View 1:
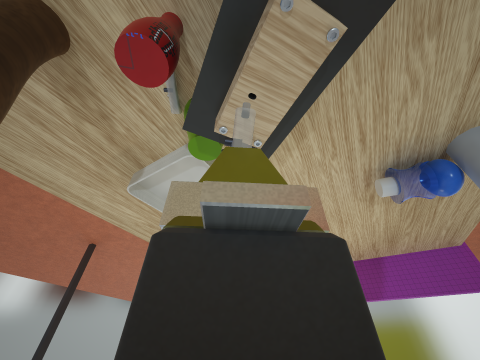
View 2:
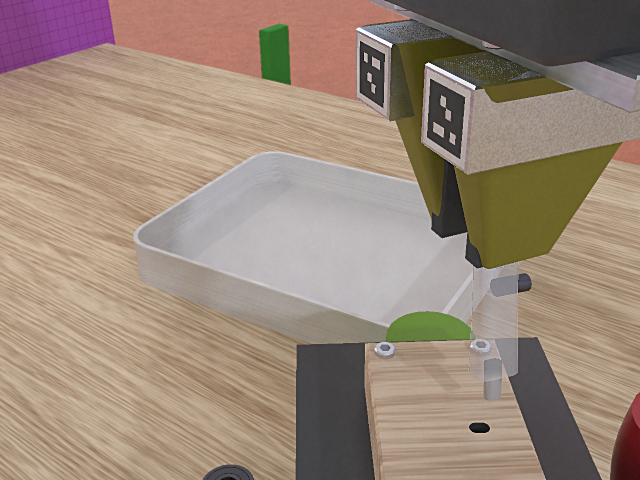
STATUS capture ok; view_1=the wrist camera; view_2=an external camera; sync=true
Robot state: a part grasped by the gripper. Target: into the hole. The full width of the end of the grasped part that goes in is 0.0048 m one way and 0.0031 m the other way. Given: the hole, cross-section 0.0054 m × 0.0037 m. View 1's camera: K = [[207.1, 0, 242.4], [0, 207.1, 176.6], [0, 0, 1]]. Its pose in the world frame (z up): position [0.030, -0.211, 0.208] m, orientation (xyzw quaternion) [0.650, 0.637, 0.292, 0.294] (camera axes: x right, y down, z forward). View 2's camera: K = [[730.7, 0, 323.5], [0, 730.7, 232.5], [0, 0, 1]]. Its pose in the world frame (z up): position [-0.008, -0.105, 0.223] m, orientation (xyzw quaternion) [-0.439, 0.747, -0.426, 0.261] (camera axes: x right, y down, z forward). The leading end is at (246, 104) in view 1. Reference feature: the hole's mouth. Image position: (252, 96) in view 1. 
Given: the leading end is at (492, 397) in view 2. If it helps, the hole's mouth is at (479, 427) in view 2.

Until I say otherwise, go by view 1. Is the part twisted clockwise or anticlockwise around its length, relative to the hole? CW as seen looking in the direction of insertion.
Anticlockwise
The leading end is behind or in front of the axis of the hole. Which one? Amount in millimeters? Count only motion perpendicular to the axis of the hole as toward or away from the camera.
0 mm
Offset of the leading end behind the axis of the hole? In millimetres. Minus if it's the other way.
0
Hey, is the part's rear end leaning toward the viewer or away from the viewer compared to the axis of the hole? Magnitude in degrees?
Away, 13°
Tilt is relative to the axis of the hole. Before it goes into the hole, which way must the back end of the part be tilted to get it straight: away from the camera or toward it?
The back end must be tilted 13° toward the camera.
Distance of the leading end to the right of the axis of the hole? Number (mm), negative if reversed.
-4
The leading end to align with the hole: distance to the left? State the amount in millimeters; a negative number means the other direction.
-4
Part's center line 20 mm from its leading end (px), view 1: (243, 129)
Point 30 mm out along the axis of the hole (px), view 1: (254, 123)
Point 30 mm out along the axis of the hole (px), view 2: (490, 336)
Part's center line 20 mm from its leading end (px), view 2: (494, 324)
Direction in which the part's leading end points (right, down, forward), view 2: [0.04, 0.96, 0.26]
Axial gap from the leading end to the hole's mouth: 8 mm
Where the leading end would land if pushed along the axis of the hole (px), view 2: (489, 421)
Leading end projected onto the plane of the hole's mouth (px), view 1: (246, 97)
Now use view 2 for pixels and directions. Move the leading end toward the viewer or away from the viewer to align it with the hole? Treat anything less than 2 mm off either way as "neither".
Toward
